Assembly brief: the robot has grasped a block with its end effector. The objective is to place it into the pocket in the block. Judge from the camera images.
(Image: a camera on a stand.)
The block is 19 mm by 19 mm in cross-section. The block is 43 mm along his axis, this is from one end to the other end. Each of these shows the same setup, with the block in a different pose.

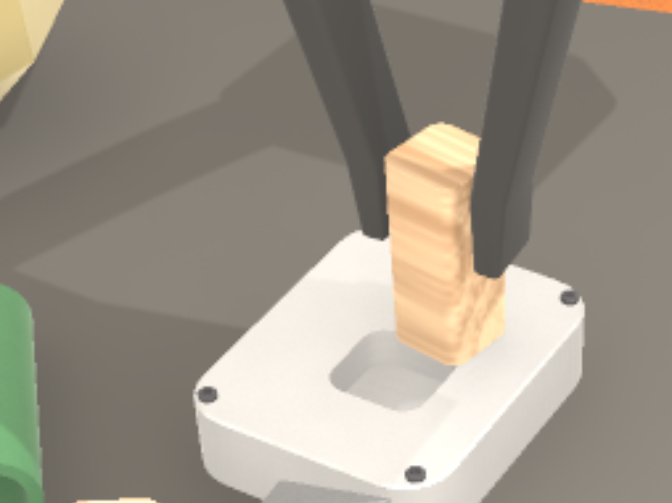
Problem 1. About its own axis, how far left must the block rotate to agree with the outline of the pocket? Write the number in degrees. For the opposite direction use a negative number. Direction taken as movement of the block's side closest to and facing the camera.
-10.3
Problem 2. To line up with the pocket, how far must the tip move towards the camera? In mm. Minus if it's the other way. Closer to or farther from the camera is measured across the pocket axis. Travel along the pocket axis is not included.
12
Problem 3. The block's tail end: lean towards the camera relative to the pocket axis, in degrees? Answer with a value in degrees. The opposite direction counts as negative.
-0.7
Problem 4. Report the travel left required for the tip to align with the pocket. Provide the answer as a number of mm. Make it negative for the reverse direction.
13
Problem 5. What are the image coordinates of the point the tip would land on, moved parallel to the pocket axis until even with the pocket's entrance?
(451, 333)
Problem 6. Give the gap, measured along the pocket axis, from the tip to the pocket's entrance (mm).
0 mm

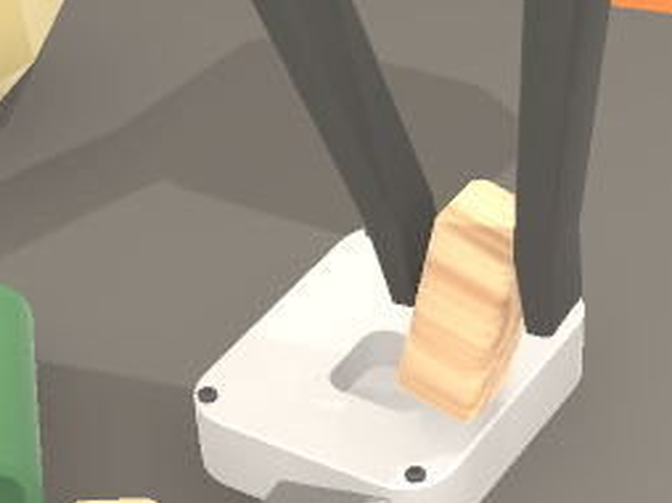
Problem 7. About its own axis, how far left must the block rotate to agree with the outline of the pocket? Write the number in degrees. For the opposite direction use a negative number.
0.0
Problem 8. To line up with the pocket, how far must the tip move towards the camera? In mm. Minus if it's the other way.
-9
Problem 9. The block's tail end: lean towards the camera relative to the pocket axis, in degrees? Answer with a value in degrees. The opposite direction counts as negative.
8.0
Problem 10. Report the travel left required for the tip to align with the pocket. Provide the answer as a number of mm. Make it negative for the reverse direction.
12
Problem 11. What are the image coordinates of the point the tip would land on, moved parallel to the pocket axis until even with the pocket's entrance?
(452, 394)
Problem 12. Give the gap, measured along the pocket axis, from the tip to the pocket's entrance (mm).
4 mm

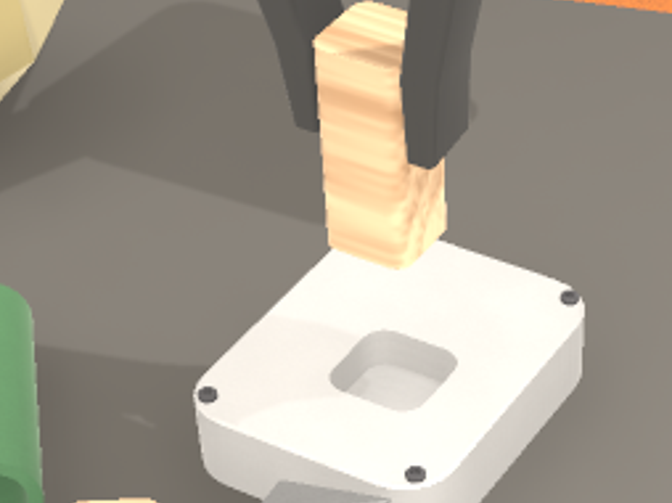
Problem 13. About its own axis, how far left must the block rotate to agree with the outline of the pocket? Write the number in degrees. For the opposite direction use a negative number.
0.0
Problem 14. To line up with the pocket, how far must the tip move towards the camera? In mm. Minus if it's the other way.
0
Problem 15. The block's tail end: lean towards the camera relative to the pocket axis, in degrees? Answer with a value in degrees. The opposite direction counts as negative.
0.0
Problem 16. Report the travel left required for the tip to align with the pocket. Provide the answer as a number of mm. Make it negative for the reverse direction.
0
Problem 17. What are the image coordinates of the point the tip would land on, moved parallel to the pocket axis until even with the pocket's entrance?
(393, 369)
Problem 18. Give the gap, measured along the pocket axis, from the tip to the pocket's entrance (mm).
34 mm

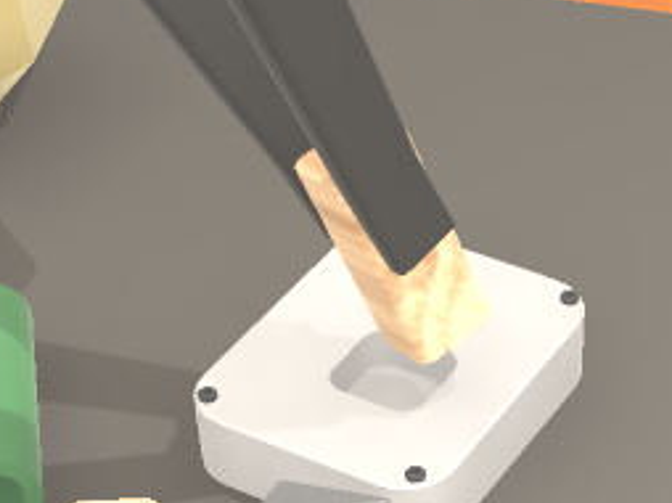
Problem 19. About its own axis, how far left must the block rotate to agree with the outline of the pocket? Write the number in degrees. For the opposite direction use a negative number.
-25.0
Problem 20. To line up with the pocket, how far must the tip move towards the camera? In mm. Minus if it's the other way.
-6
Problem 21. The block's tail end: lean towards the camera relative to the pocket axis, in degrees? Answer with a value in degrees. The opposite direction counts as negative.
-2.6
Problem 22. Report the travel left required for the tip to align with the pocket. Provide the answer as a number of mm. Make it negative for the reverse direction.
10
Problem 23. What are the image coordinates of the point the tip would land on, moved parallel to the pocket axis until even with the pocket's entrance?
(439, 385)
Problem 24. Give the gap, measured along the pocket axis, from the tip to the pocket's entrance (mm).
16 mm

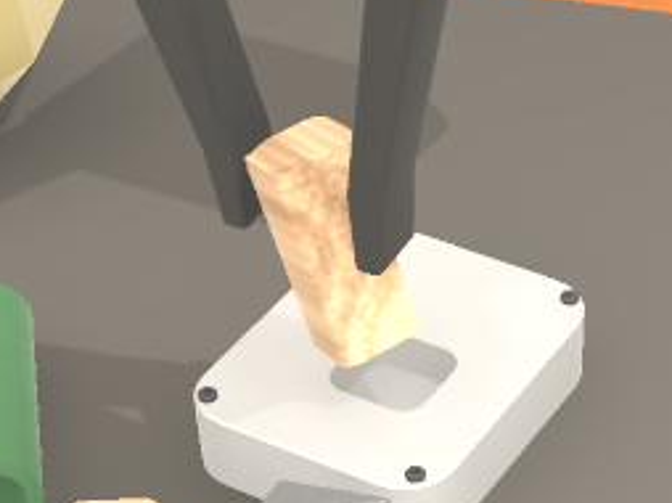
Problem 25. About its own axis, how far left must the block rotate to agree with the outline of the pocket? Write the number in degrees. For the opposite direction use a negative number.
-29.6
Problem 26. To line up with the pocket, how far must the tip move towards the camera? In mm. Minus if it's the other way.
-1
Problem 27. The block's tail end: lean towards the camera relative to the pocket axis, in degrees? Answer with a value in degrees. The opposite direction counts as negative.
-10.1
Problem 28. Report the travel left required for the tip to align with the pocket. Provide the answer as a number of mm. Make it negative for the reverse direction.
-5
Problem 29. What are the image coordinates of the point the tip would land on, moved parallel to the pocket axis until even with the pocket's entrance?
(368, 374)
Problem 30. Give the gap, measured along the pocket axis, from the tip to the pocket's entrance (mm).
10 mm

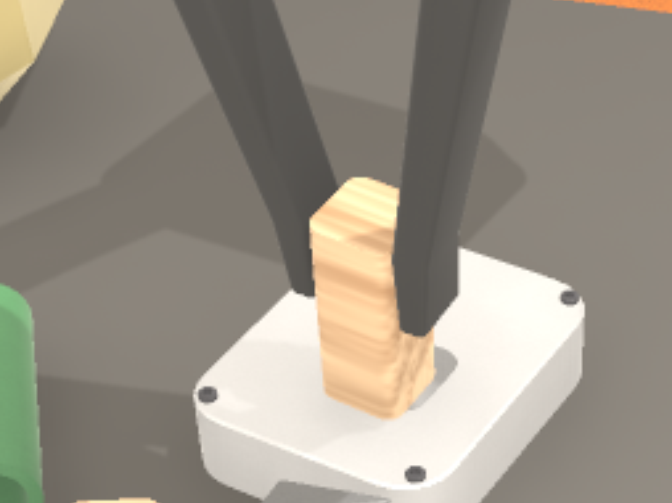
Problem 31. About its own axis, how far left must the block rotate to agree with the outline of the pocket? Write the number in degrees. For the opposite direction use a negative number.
-0.5
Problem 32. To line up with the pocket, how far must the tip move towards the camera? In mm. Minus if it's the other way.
-5
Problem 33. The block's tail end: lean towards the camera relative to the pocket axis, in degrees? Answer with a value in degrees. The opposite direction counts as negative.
3.8
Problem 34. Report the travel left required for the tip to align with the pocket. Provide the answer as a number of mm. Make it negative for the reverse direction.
-3
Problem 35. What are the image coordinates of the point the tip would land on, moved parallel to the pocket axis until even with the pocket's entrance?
(379, 384)
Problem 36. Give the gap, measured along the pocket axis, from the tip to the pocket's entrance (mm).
1 mm

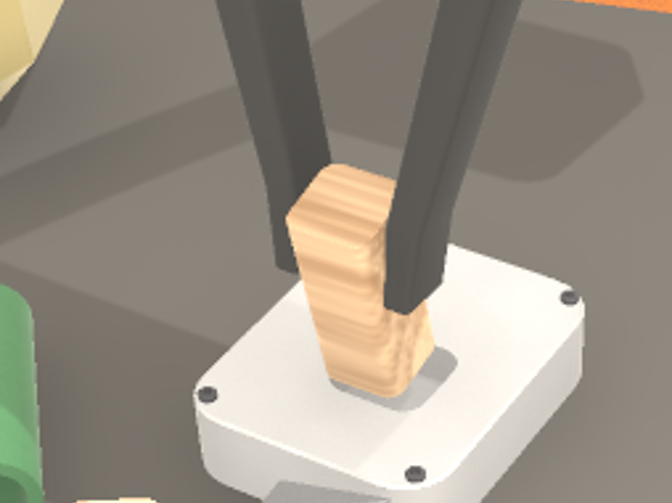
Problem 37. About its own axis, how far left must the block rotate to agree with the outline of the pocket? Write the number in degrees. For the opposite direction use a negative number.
0.0
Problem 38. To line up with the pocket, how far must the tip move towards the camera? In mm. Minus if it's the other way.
2
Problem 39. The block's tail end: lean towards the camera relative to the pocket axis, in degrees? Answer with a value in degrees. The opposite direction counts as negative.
8.8
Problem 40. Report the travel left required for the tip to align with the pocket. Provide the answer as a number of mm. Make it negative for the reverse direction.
-3
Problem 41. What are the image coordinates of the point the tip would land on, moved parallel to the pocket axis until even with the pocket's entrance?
(381, 365)
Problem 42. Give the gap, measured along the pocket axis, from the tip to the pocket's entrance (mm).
2 mm
